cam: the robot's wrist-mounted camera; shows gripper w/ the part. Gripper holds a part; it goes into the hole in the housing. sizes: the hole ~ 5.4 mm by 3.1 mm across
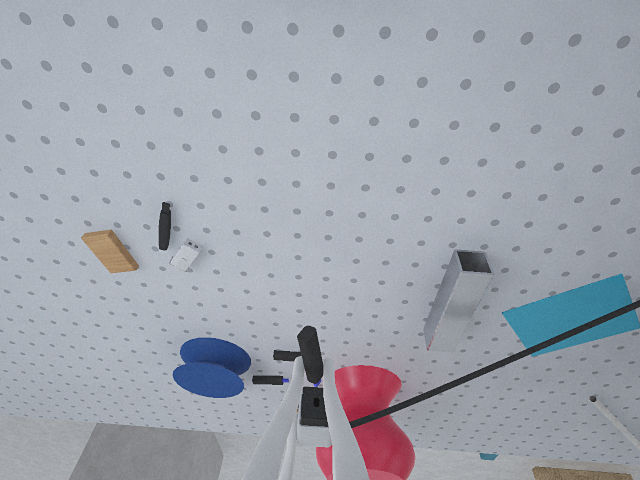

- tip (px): [317, 383]
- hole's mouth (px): [316, 402]
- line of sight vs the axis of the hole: 34.1 degrees
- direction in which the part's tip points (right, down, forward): [0.14, 0.84, 0.53]
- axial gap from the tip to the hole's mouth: 24 mm
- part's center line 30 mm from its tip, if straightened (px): [320, 339]
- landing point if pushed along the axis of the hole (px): [315, 412]
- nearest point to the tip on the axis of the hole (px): [318, 372]
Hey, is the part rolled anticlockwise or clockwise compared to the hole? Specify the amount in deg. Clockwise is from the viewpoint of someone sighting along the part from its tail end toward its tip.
Can't tell exactly from this view: probably between 45.0 degrees clockwise and 16.0 degrees clockwise. A closer look or another angle would help.
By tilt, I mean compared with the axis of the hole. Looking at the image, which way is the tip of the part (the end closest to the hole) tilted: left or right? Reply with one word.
right
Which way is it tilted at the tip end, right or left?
right
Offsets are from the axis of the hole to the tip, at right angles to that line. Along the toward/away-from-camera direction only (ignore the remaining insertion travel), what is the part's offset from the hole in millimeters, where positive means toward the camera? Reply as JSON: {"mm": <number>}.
{"mm": 6}
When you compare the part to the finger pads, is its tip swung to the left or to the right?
right
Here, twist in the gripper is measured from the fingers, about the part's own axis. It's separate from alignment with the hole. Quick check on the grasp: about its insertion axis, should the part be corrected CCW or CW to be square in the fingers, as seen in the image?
CCW
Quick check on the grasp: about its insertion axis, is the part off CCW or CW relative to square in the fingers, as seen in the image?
CW
